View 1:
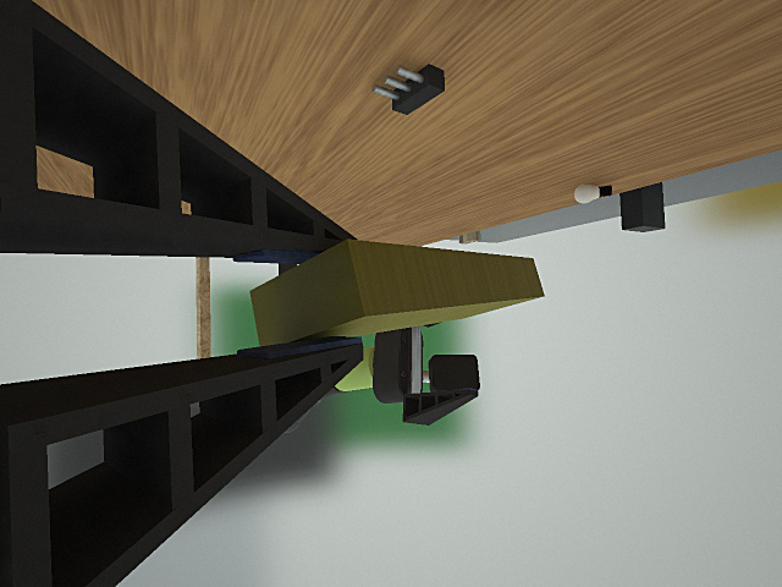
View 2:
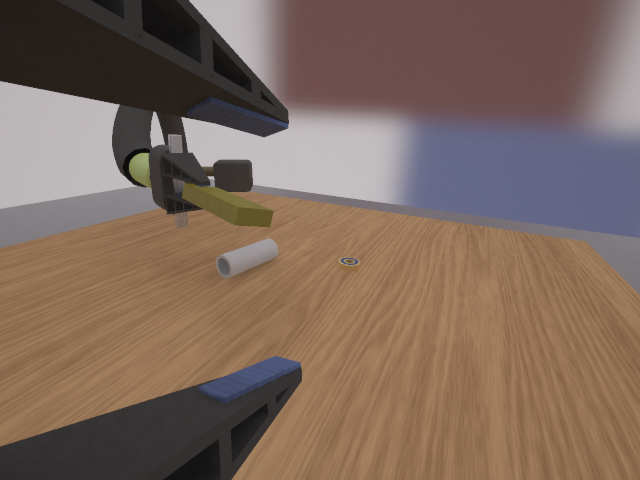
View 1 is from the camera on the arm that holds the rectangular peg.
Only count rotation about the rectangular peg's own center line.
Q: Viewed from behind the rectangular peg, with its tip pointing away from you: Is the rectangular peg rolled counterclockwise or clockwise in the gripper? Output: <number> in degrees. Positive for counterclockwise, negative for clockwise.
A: 13.1

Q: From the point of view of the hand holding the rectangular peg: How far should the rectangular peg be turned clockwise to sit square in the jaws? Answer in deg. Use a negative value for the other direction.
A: 13.1

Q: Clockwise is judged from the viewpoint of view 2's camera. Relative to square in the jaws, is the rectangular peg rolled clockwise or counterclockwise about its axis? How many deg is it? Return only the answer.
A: 13.1° clockwise
